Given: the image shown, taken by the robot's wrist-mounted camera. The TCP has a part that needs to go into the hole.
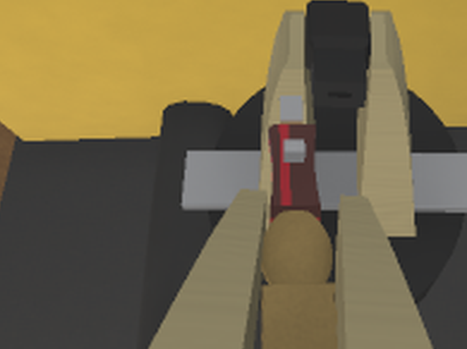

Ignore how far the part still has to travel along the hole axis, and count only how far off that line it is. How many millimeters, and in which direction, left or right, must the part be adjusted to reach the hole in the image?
9 mm, right
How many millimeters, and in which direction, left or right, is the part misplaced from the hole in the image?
9 mm, left
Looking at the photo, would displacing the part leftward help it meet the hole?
No
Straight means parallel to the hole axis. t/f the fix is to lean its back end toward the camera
true
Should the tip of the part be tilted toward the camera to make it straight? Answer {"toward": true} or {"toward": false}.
{"toward": false}
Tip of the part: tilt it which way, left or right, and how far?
3° to the right
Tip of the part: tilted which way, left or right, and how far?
3° to the left
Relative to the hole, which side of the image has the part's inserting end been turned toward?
Left
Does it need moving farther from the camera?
Yes.
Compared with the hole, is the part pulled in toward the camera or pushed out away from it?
Pulled in
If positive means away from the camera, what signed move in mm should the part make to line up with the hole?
+2 mm
